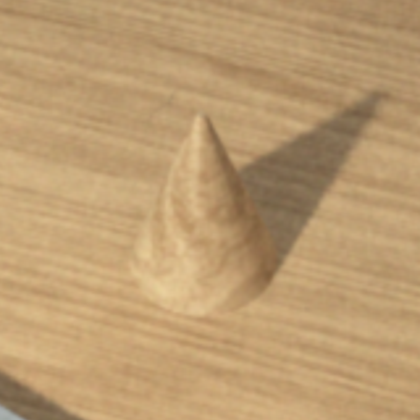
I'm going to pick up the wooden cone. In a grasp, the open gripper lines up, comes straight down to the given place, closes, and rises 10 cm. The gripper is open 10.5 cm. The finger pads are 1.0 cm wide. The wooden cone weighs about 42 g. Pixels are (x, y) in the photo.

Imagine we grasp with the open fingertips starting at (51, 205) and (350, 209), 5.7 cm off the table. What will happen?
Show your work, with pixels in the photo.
Way in: clear.
Between the pads: nothing. They close 1.0 cm to the side of it.
Answer: The fingers miss it, and close on air.
